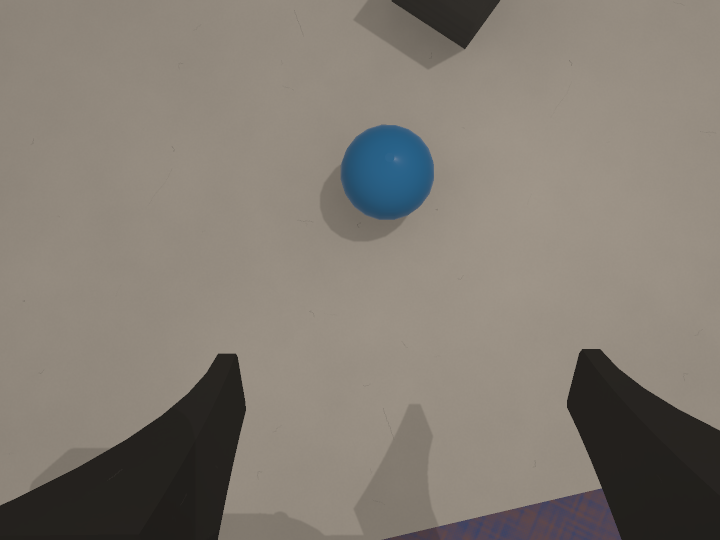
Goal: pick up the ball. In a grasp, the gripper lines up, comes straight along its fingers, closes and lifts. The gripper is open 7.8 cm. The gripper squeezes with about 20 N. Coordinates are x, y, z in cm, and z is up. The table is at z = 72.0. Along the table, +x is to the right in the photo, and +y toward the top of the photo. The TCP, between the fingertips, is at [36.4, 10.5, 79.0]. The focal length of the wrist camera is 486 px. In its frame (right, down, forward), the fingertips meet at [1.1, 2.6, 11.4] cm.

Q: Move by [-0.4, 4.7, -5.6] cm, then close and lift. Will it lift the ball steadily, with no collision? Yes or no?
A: No
